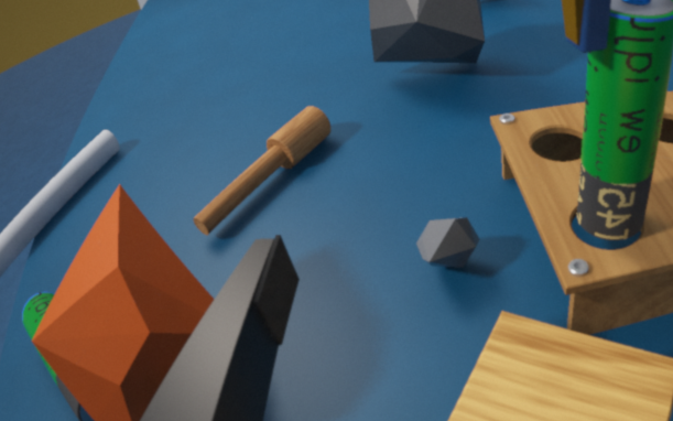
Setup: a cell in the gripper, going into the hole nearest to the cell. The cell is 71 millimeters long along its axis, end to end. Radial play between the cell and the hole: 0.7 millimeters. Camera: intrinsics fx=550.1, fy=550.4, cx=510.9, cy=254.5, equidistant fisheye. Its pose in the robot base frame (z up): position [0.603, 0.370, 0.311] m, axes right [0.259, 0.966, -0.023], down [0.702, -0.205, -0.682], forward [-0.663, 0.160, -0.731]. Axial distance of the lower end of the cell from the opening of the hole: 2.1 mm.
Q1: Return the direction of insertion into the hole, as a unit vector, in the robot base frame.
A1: [0.00, 0.00, -1.00]
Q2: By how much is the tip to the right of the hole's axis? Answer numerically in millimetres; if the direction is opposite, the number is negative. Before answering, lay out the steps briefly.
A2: Tip at [610, 217], hole at [607, 222]
Gap along the axis ≈ 2.1 mm
Pushed straight in, it lands at [609, 221]
Its miss has a component of 2.5 px right
Scale that way ≈ 3.19 px/mm
Offset = 2.5 / 3.19 = 0.8 mm
=> 0.8
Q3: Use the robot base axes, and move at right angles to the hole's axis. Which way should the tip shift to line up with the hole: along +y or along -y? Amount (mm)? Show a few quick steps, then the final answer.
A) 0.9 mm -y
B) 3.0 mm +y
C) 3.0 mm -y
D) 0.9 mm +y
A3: Move right ≈ -0.8 mm, along [0.46, 0.89, 0.00]
Move to the far side ≈ -0.4 mm, along [-0.89, 0.46, 0.00]
y: -0.8 × 0.89 + -0.4 × 0.46 = -0.9 mm
=> A
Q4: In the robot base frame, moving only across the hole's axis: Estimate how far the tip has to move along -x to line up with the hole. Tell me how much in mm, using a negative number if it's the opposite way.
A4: 0.0
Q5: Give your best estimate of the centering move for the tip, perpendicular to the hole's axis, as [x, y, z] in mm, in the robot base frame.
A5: [0.0, -0.9, 0.0]
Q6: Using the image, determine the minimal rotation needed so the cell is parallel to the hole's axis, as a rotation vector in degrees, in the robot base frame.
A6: [0, 0, 0]
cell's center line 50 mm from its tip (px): [628, 73]
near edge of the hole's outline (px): [603, 247]
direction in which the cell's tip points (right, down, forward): [0.02, 0.68, 0.73]
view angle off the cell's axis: 48 degrees
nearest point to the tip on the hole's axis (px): [607, 217]
